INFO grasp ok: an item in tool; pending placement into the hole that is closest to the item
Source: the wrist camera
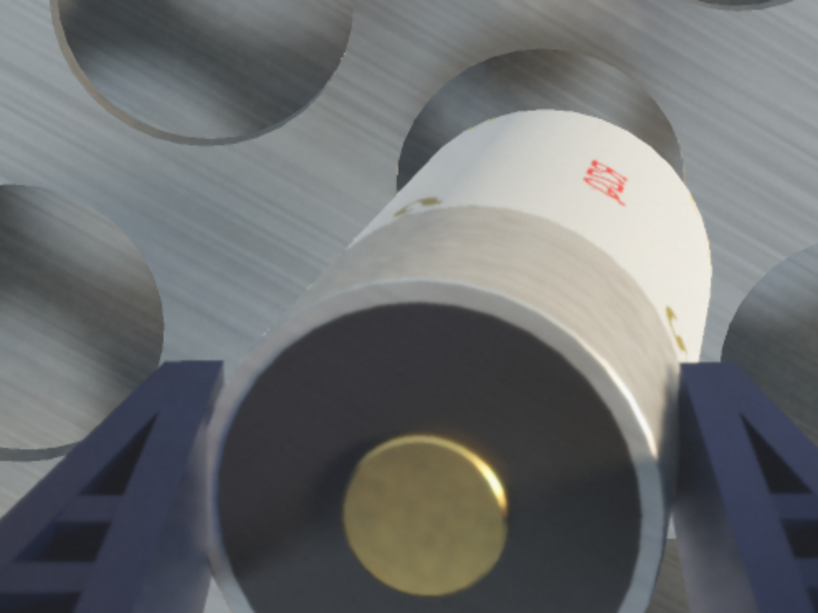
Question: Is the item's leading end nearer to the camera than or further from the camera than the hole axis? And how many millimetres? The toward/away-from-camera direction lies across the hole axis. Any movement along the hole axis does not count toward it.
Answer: 0.3 mm further
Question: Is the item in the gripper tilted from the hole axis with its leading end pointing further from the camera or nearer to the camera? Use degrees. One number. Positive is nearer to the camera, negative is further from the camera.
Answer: -4
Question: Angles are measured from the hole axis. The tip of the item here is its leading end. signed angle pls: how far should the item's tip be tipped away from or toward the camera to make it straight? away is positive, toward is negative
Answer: -4°
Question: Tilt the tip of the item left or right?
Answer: Left
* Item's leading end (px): (549, 267)
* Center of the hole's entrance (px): (541, 191)
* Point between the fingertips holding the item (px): (452, 439)
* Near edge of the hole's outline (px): (528, 49)
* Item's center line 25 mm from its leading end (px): (510, 345)
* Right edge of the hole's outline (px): (685, 177)
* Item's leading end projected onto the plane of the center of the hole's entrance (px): (543, 194)
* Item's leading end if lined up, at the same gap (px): (547, 264)
